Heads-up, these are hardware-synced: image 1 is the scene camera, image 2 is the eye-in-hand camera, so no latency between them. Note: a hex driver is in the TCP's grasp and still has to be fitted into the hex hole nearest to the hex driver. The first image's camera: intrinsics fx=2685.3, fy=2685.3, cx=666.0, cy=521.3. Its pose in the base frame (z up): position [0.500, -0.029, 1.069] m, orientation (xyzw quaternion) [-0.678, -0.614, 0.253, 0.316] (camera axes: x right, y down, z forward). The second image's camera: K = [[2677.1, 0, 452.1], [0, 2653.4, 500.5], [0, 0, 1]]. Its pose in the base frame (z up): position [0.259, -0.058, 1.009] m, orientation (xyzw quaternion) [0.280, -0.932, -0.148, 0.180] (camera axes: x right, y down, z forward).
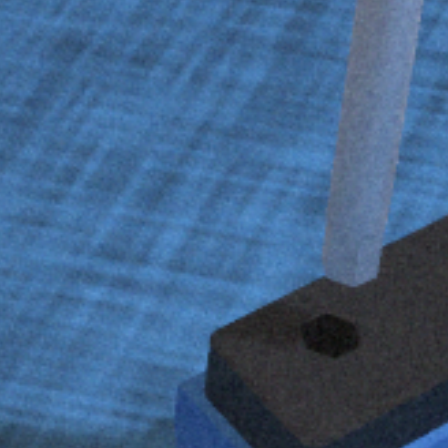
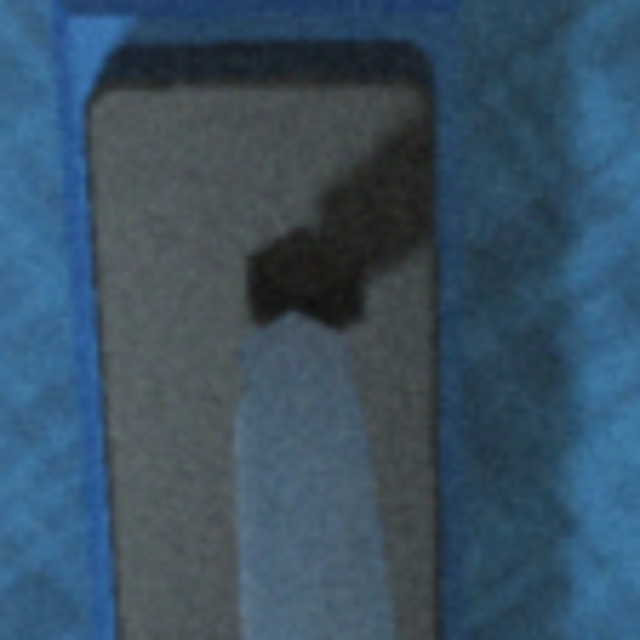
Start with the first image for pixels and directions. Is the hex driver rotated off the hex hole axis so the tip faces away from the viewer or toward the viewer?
toward
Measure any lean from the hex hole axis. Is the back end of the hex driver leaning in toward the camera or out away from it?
away
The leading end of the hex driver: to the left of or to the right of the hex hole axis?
right
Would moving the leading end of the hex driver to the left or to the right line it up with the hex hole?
left
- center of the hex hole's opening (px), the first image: (330, 333)
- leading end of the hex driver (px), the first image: (348, 269)
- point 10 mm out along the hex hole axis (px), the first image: (338, 287)
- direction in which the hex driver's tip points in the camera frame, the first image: [-0.20, 0.67, 0.72]
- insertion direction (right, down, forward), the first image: [-0.21, 0.60, 0.77]
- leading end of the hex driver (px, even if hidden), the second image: (294, 364)
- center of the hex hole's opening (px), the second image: (306, 287)
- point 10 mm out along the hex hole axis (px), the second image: (301, 333)
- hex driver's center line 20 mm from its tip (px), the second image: (305, 490)
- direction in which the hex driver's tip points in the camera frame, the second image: [-0.09, -0.44, 0.90]
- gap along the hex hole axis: 13 mm
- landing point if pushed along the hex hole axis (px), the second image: (301, 302)
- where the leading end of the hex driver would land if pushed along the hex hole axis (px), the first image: (338, 331)
